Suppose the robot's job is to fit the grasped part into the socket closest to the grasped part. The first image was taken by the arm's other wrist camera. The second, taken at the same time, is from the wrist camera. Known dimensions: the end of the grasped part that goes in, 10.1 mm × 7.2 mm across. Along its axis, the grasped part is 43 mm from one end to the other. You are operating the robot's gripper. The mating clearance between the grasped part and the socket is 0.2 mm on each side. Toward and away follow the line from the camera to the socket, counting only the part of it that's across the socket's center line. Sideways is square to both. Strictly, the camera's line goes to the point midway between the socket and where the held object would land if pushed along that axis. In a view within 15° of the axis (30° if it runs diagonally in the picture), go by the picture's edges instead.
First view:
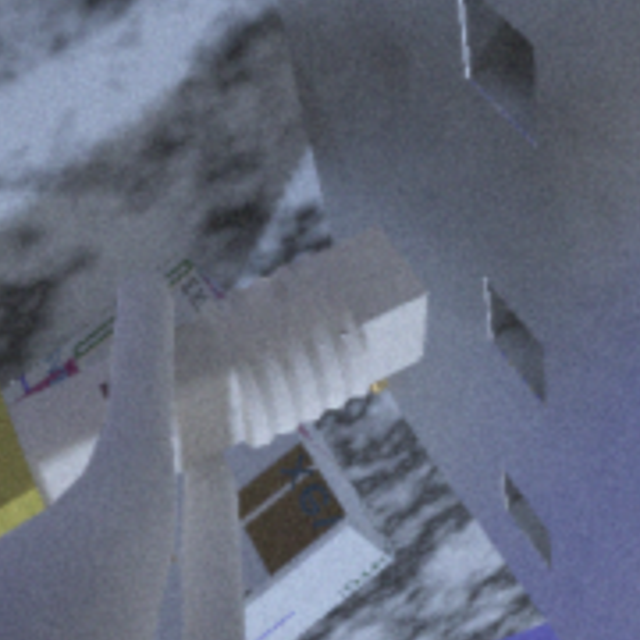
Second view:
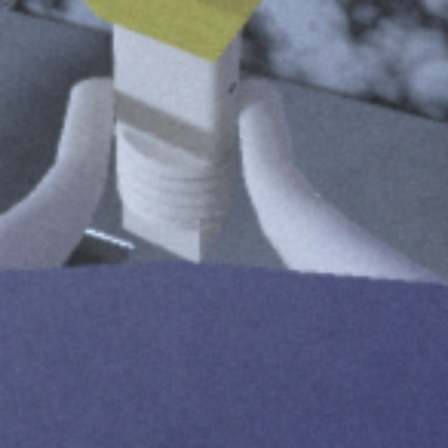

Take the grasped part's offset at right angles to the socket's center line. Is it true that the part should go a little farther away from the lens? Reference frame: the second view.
Yes

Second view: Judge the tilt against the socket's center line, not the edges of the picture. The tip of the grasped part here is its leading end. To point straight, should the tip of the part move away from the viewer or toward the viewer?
toward

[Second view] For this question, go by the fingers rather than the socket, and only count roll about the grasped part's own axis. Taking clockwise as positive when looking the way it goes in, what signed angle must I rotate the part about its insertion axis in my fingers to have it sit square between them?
-29°

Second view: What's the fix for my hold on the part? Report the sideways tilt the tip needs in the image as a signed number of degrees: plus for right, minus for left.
6°

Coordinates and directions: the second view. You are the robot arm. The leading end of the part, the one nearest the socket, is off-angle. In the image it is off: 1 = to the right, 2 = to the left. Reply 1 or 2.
2

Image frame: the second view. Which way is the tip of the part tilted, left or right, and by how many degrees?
Left, 6 degrees

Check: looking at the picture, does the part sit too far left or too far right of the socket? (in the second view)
Too far right

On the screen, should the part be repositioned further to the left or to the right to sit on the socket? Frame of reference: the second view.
It should be repositioned further to the left.
